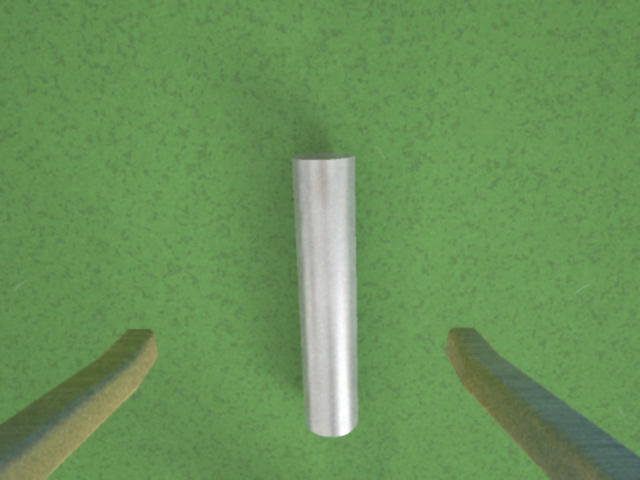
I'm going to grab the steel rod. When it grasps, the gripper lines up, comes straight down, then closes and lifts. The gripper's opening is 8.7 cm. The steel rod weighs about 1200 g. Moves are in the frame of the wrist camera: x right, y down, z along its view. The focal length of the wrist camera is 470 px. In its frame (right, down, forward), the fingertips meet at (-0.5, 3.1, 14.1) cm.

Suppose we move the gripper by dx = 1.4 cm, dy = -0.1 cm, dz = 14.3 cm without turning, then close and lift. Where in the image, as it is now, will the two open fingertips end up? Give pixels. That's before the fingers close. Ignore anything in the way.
(262, 290) and (405, 290)

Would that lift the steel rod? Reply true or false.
true

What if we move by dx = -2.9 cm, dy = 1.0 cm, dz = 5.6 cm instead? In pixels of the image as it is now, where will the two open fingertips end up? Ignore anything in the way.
(133, 337) and (341, 336)

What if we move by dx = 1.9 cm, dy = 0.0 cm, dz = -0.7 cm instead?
(214, 350) and (519, 348)

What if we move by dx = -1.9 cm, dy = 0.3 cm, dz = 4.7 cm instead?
(148, 324) and (367, 324)

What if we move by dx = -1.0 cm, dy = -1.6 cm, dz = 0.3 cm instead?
(127, 291) and (412, 290)

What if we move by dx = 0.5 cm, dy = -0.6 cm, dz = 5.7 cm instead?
(214, 299) and (420, 298)

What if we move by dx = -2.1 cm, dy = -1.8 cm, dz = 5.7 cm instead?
(152, 270) and (359, 270)

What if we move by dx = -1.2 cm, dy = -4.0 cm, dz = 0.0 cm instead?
(116, 210) and (406, 210)
